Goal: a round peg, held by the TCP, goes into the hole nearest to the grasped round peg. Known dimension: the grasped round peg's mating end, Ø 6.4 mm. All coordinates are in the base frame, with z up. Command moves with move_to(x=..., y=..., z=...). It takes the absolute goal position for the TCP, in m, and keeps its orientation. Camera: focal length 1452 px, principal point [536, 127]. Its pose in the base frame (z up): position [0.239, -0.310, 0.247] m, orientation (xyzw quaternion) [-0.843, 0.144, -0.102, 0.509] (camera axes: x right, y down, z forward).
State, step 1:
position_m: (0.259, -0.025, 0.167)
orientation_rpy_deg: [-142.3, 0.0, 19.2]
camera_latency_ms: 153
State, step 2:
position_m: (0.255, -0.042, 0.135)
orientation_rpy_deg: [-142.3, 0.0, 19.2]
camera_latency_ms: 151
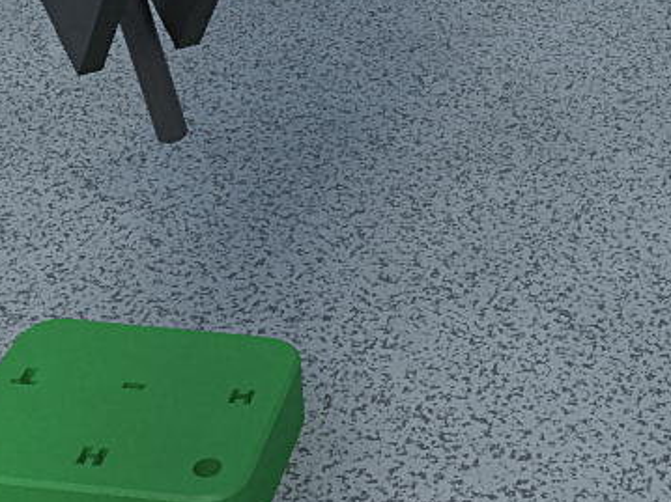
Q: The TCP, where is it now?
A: (0.255, -0.042, 0.135)
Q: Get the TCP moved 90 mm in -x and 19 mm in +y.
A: move_to(x=0.165, y=-0.023, z=0.135)
